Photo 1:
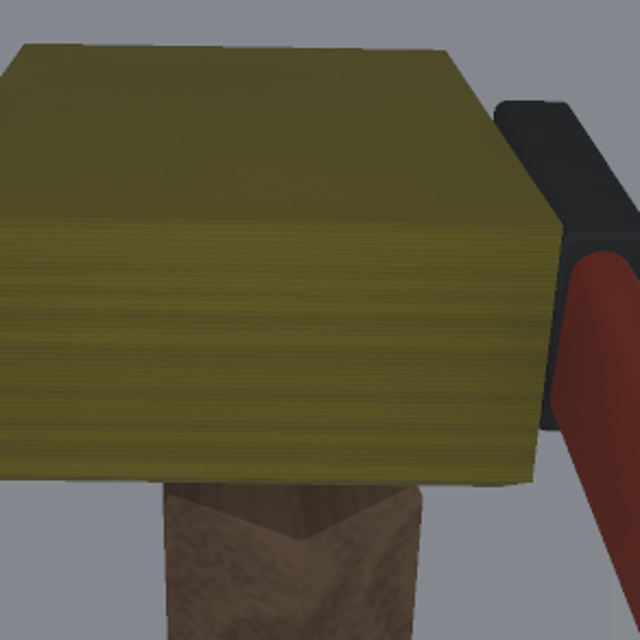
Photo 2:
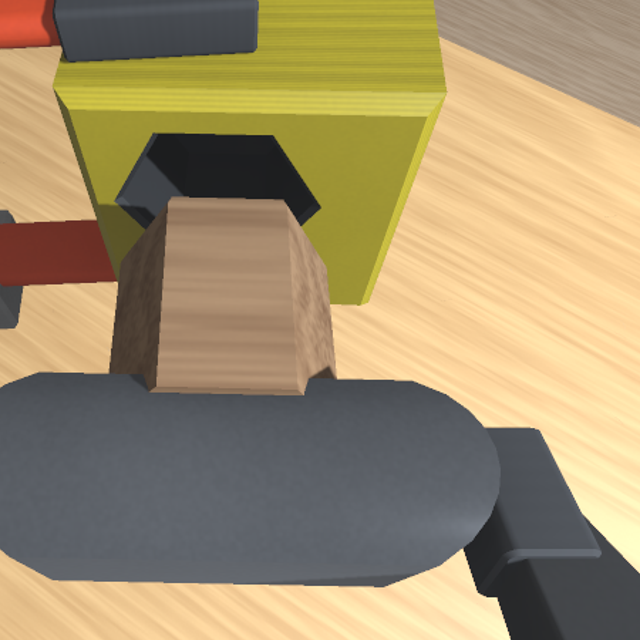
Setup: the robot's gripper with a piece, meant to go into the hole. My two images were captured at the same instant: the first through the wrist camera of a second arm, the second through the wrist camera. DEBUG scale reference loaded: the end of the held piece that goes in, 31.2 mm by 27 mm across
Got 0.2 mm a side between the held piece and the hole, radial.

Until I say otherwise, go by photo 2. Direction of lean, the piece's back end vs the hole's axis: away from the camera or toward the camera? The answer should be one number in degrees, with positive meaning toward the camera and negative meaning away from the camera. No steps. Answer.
+1
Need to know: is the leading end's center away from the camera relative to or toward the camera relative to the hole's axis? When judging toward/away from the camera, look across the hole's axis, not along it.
Toward
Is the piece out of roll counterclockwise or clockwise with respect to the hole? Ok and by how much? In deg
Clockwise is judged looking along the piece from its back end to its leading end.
4° clockwise
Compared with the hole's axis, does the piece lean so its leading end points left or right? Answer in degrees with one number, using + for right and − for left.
-4
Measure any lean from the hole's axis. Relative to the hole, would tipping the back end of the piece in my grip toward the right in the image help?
No
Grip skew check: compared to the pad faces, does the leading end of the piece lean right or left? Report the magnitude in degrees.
1° right
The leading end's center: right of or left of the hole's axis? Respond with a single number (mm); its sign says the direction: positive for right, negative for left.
+2
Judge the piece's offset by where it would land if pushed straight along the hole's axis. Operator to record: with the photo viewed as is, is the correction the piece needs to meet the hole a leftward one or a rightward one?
Leftward
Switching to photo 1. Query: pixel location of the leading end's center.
(286, 441)
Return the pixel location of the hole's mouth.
(282, 363)
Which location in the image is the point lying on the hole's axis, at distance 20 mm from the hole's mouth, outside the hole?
(277, 522)
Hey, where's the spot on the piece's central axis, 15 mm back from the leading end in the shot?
(284, 548)
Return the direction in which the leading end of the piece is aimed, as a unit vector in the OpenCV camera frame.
[0.00, -0.93, -0.38]
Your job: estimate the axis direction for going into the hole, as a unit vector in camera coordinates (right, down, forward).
[0.02, -0.95, -0.32]
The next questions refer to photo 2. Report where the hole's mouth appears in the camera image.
(216, 204)
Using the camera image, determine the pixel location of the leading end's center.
(223, 256)
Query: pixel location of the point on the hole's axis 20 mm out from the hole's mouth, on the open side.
(206, 310)
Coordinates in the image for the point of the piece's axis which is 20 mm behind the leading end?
(222, 375)
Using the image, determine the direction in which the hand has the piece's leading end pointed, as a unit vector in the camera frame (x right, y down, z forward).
[0.02, -0.88, 0.47]
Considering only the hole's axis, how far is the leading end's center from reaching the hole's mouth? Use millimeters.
11 mm
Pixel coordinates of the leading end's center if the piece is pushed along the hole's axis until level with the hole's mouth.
(228, 201)
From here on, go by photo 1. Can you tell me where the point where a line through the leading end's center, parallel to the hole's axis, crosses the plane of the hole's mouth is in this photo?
(289, 354)
